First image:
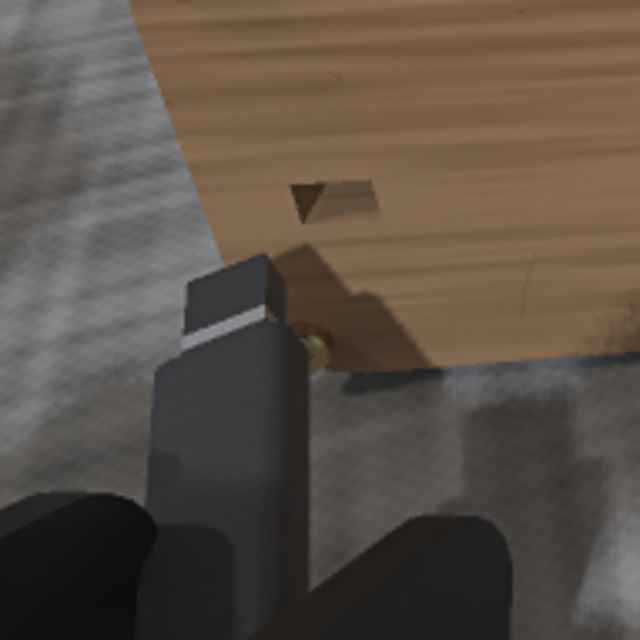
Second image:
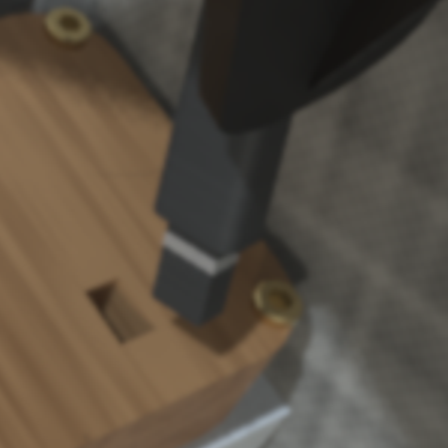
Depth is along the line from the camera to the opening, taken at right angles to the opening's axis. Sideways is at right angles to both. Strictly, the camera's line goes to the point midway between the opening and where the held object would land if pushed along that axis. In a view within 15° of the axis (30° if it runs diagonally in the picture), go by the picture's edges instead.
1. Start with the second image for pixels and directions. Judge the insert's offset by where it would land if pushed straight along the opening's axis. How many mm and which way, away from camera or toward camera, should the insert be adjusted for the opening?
1.8 mm away from the camera.
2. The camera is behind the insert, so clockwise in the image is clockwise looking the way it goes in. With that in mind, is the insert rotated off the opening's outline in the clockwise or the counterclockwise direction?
It's rotated off in the counterclockwise direction.
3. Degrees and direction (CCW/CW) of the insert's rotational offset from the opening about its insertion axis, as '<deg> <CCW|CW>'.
9 CCW
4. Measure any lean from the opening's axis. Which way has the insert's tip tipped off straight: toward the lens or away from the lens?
Toward the lens, by 14°.
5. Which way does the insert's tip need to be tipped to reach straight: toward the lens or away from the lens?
Away from the lens, by 14°.
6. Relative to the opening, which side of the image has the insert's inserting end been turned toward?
Right
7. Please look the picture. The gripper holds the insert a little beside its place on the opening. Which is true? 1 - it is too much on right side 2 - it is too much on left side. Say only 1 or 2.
1
